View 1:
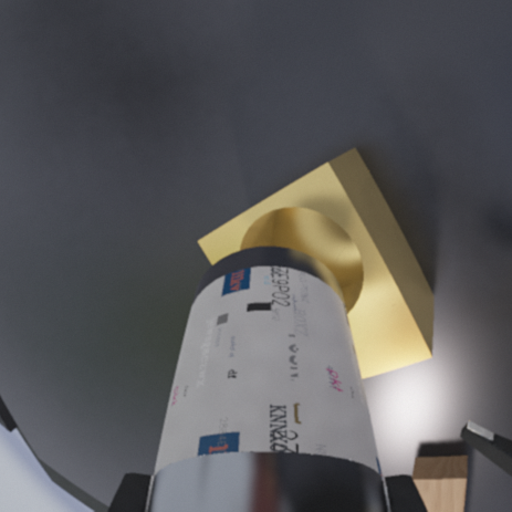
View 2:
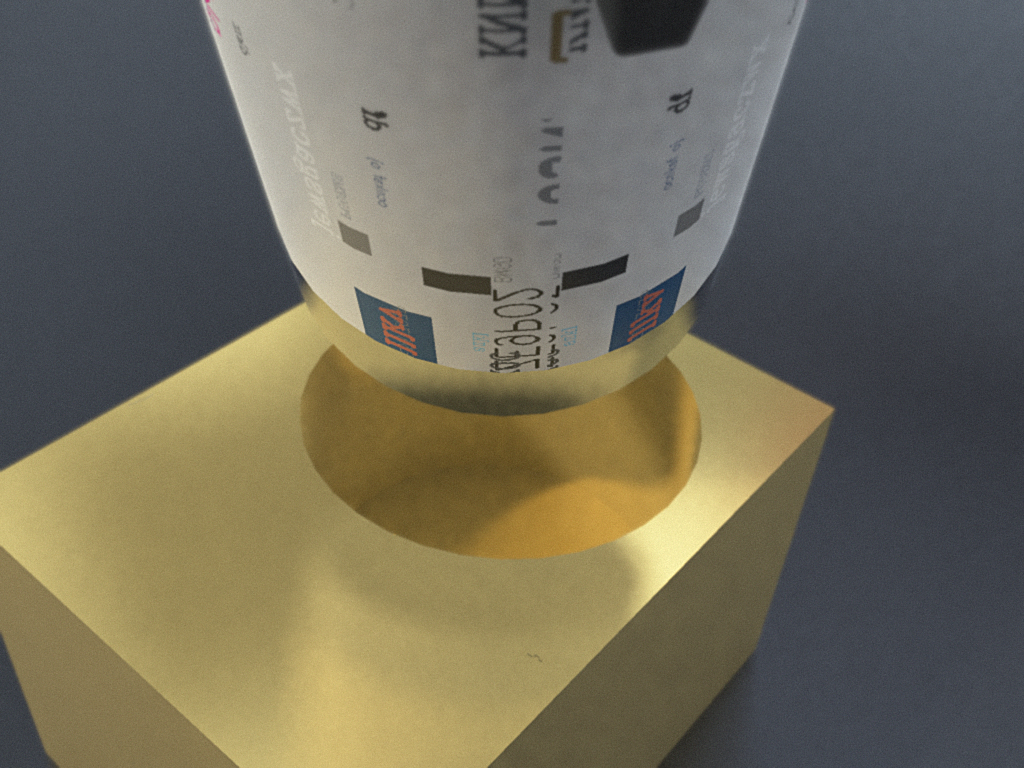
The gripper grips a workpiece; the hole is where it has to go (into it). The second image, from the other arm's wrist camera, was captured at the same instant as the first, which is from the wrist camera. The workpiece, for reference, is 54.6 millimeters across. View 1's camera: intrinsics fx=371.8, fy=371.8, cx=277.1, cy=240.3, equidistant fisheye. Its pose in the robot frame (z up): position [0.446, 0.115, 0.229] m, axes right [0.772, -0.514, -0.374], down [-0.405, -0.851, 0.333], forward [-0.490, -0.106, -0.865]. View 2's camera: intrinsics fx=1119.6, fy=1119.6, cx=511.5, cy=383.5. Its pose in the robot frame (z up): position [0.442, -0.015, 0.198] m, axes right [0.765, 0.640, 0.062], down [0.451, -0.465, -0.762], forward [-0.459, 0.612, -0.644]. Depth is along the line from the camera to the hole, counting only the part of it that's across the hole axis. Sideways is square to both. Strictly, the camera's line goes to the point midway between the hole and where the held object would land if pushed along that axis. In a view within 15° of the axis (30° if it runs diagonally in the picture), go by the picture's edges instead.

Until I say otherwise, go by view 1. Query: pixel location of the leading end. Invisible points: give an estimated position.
(268, 306)
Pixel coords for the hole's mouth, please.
(298, 271)
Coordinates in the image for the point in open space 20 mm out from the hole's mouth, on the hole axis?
(281, 292)
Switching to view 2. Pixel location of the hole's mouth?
(502, 406)
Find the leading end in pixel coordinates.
(506, 227)
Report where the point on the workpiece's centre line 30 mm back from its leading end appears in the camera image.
(505, 66)
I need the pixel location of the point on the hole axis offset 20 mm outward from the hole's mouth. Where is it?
(510, 293)
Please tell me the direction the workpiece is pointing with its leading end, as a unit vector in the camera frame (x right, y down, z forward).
[0.00, 0.43, 0.90]
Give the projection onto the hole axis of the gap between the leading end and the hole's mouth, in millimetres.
29.9 mm
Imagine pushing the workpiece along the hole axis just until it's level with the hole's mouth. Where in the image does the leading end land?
(493, 402)
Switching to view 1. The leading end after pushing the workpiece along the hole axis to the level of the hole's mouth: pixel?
(295, 273)
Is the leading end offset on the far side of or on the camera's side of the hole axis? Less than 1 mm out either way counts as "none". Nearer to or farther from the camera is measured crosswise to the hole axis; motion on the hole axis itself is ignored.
Far side
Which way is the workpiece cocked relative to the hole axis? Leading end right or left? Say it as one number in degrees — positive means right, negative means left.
-24
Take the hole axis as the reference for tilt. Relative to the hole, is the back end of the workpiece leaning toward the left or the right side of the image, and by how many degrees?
Toward the right side, 24 degrees
